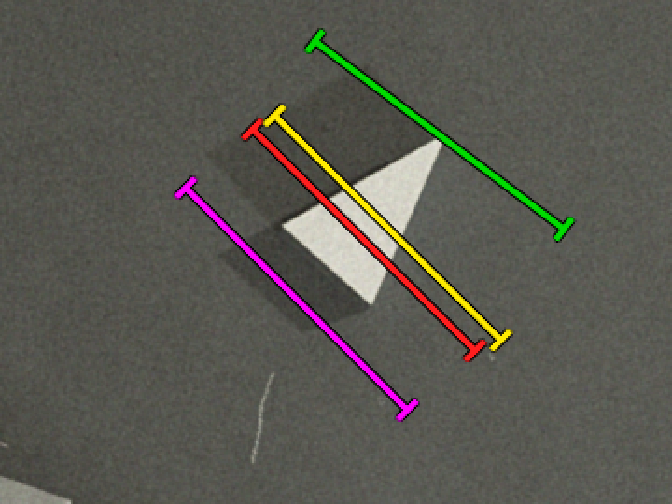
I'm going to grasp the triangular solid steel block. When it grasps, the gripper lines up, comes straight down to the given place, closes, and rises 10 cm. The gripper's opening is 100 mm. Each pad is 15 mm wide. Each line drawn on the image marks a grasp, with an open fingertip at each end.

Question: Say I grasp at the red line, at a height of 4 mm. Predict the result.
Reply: It's held firmly, and lifts cleanly.
